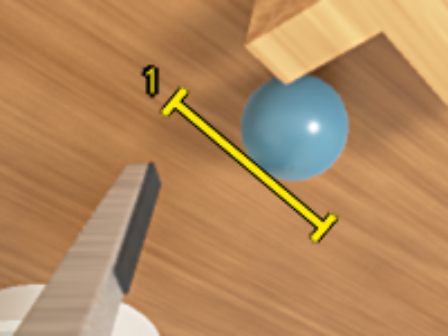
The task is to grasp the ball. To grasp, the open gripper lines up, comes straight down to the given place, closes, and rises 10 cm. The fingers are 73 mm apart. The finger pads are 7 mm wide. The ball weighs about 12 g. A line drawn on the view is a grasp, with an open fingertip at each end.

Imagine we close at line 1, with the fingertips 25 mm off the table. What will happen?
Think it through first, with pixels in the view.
Open fingertips: [174, 101] and [323, 227]
Way in: clear.
The fingers overlap it by 3 mm from their tips.
They only catch its edge, so the first finger pushes it aside.
Answer: A finger catches its edge, and pushes it aside.
